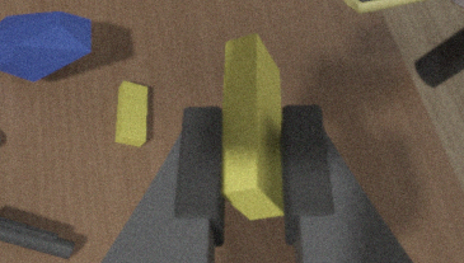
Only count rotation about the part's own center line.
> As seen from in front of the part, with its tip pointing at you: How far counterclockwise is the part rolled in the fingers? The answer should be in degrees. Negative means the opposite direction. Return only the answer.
-23
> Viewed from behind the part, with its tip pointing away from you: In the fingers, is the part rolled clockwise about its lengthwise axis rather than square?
no
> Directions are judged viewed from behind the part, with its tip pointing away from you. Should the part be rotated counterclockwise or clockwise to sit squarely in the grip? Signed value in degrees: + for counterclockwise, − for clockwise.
-23
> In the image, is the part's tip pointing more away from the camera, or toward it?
away
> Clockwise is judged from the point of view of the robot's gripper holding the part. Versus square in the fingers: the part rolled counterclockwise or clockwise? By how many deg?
counterclockwise, 23 degrees
